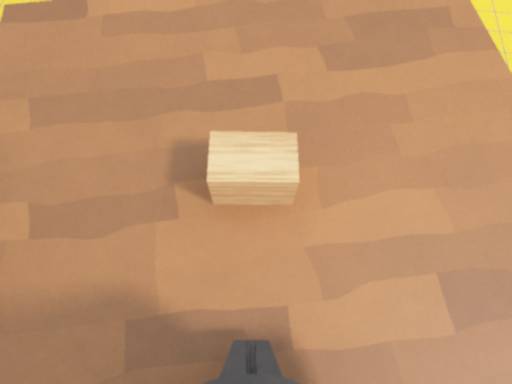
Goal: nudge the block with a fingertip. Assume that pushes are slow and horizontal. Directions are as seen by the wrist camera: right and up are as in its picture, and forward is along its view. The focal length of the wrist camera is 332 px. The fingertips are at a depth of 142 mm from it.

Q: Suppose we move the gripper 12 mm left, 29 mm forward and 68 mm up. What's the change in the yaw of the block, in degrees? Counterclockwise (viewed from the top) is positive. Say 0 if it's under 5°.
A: -13
